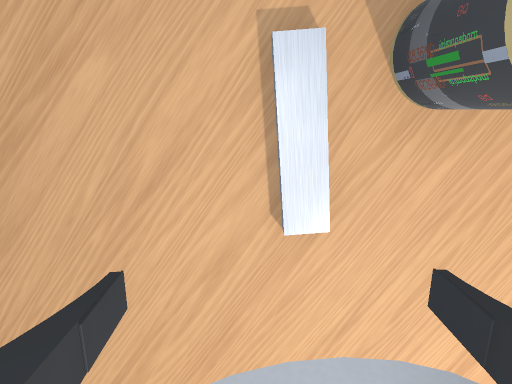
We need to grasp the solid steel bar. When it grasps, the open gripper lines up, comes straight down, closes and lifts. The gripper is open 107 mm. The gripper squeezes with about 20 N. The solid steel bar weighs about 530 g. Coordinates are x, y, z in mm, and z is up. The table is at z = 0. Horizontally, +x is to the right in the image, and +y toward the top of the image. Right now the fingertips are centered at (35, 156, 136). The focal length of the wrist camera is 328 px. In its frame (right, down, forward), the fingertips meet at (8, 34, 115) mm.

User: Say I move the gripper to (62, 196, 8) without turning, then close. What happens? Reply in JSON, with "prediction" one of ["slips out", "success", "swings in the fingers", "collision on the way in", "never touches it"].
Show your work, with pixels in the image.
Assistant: Open fingertips: (226, 140) and (378, 140)
Their height above the table: 8 mm
Way in: clear.
The fingers overlap it by 7 mm from their tips.
Width at the pads: 34 mm
Once gripped, the pads press on it about 5° from head-on.
Weight: about 530 g
Center of mass: (301, 138), 1 mm horizontally from the middle of where it's gripped
The pads can hold that.
Answer: {"prediction": "success"}

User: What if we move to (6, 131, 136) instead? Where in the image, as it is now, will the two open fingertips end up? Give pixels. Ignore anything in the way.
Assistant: (51, 350) and (343, 347)

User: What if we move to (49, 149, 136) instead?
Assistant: (166, 307) and (465, 304)

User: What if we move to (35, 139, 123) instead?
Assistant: (141, 309) and (407, 307)

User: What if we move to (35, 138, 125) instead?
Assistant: (140, 315) and (408, 312)

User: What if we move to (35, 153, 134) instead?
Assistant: (128, 292) and (426, 290)

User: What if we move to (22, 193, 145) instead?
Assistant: (59, 192) and (421, 191)

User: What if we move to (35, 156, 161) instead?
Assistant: (92, 337) and (476, 333)
